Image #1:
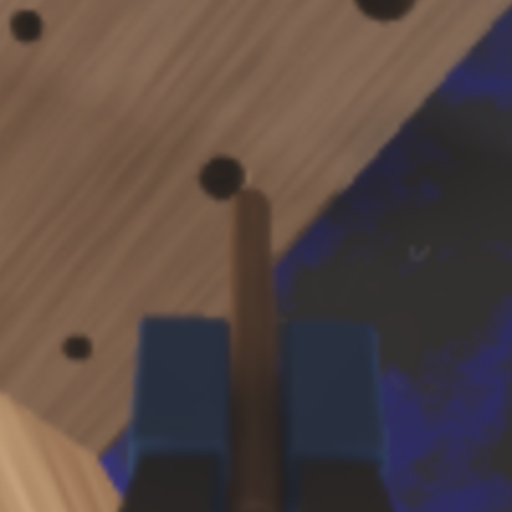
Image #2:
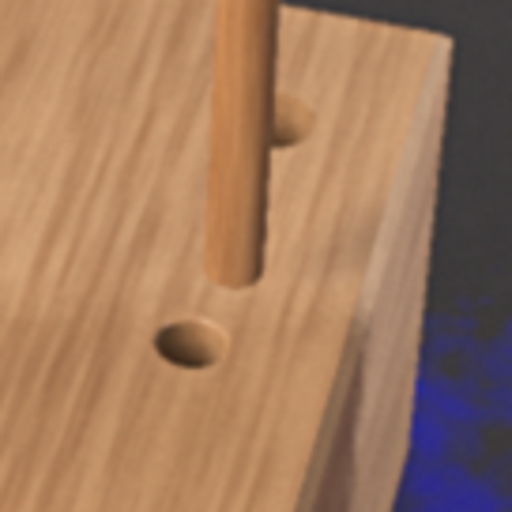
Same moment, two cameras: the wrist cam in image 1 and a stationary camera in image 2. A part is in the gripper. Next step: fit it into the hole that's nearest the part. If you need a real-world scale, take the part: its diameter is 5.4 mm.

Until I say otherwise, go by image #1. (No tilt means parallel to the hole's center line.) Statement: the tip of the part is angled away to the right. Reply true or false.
true

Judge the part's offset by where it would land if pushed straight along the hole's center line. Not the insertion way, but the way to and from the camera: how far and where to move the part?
1 mm closer to the camera

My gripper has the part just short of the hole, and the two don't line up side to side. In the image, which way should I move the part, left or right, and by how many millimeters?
Left, 3 mm

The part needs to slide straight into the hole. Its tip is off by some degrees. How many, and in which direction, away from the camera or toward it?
2.6 degrees, toward the camera.
